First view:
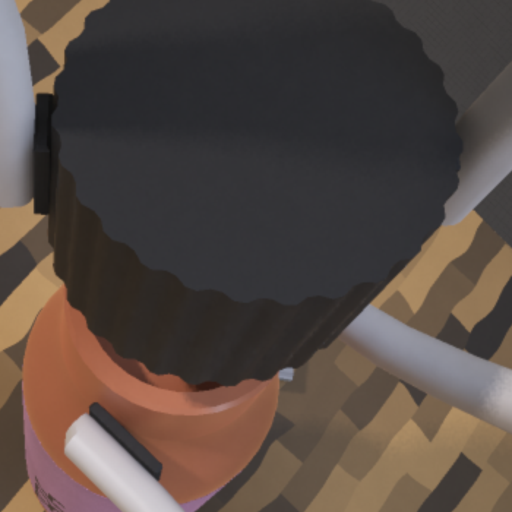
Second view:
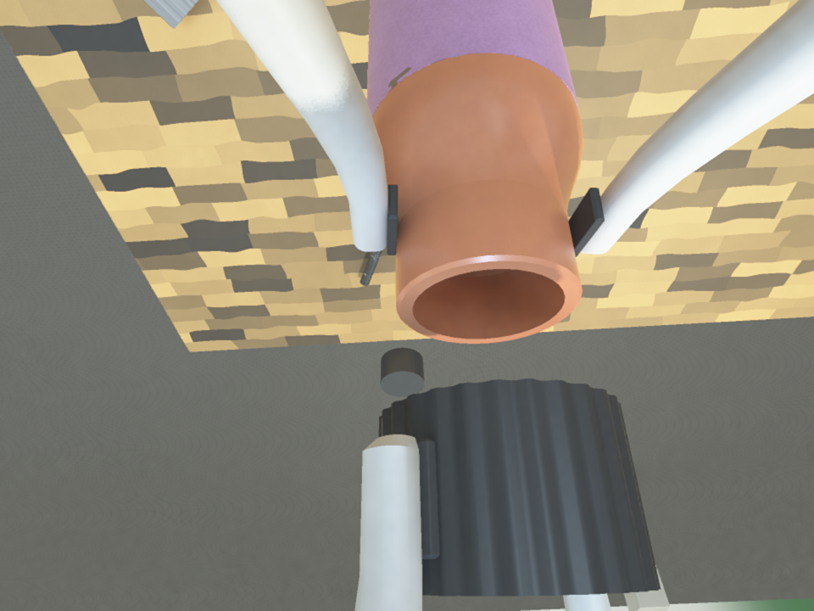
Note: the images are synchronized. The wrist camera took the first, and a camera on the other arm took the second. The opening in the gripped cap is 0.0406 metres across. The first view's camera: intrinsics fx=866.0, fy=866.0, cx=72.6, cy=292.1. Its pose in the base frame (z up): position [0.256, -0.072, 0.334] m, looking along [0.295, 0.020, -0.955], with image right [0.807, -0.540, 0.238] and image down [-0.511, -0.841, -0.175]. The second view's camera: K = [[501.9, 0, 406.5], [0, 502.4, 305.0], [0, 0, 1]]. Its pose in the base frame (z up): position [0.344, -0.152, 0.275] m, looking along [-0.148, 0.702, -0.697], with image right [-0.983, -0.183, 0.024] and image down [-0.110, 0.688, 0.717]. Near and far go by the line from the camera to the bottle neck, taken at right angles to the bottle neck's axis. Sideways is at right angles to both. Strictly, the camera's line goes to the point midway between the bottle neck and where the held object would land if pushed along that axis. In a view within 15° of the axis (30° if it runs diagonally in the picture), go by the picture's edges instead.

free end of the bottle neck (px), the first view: (182, 298)
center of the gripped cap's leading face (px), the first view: (208, 231)
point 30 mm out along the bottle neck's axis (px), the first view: (217, 213)
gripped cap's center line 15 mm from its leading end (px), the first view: (231, 177)
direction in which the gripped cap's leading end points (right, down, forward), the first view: [-0.04, 0.38, 0.92]
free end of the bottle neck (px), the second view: (487, 308)
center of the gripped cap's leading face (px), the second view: (495, 417)
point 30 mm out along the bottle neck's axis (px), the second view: (502, 452)
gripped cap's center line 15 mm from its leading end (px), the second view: (504, 501)
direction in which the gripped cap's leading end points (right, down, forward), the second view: [-0.02, -0.89, 0.46]
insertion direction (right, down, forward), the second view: [-0.02, -0.89, 0.47]
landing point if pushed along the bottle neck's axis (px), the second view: (485, 309)
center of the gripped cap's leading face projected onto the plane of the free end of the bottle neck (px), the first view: (182, 294)

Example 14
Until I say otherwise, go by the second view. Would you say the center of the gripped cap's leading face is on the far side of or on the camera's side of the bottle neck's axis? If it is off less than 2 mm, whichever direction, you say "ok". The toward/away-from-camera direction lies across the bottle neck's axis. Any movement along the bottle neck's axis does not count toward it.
ok

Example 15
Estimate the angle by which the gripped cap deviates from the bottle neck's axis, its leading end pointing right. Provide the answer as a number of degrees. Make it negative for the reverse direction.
0
